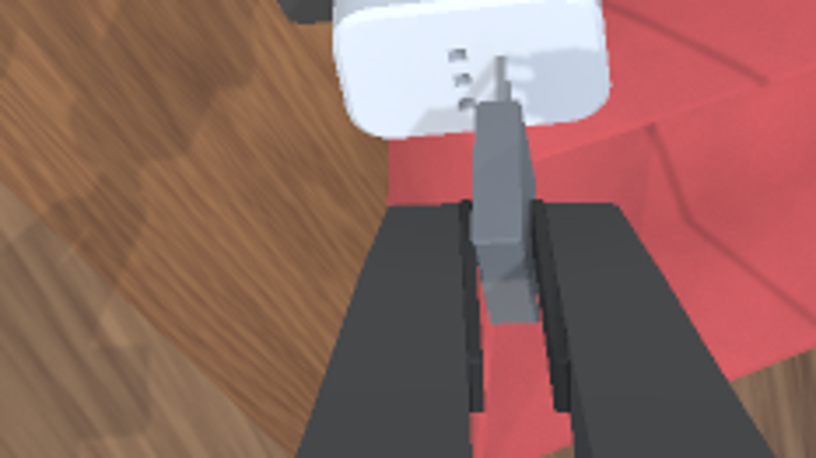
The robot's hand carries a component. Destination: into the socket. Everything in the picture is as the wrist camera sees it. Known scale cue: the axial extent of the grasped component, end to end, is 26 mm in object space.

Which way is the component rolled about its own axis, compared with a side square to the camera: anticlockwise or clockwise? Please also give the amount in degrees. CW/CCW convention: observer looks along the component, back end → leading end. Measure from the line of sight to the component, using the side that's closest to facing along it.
8° anticlockwise
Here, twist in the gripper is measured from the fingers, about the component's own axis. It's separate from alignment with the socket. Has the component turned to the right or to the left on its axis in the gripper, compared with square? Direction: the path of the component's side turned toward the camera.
Left
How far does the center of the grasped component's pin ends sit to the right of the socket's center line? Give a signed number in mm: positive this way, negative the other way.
4.5
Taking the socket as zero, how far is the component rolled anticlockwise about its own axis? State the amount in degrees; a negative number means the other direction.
2
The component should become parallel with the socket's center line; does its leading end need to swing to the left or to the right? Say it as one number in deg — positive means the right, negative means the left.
-4
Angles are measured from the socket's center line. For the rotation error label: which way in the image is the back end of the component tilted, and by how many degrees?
Left, 4°
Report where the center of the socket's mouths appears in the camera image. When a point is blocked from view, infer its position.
(462, 81)
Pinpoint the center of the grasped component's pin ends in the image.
(505, 84)
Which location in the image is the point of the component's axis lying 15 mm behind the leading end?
(505, 190)
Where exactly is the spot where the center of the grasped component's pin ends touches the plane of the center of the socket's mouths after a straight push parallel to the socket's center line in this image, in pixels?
(505, 83)
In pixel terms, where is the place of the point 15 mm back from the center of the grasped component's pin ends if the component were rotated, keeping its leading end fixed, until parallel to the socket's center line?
(515, 189)
